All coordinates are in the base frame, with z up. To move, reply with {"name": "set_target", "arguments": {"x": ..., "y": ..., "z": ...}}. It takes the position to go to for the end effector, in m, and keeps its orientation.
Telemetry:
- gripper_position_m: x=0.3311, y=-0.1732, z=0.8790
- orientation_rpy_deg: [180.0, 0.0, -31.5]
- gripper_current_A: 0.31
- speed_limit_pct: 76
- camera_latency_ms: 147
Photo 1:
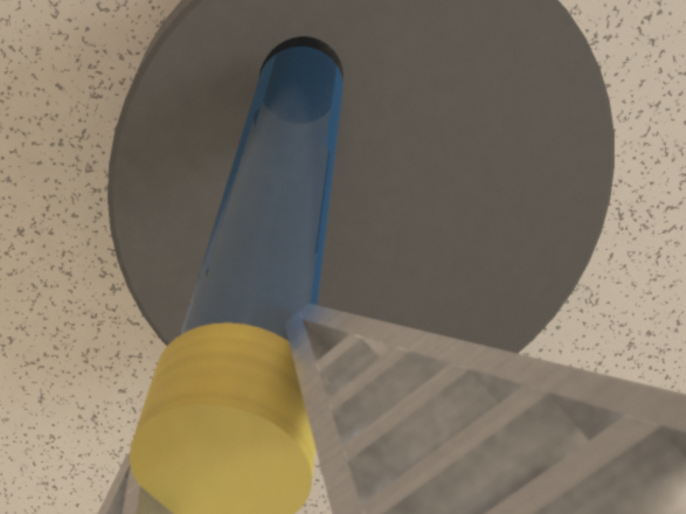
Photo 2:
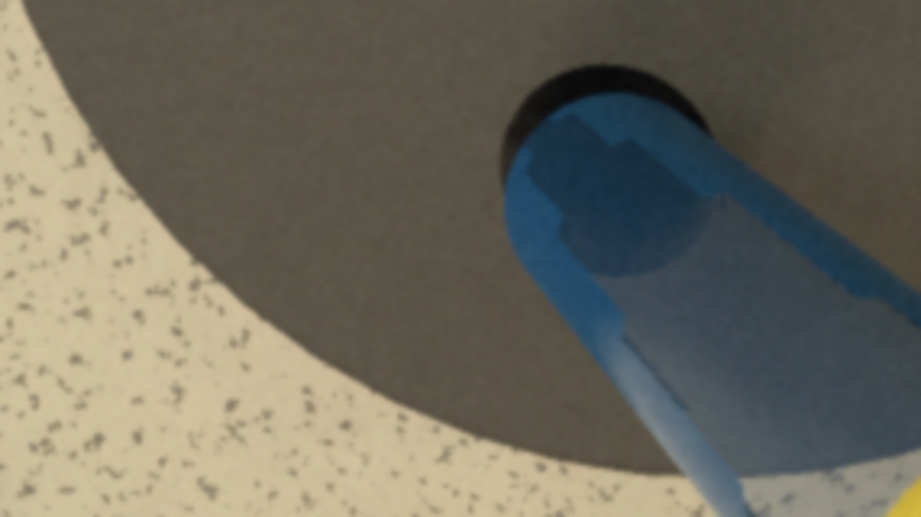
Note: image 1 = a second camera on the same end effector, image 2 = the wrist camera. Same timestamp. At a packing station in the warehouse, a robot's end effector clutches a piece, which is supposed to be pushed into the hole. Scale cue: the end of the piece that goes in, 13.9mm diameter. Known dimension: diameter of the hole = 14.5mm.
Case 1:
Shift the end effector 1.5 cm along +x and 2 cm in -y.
{"name": "set_target", "arguments": {"x": 0.3461, "y": -0.1932, "z": 0.8790}}
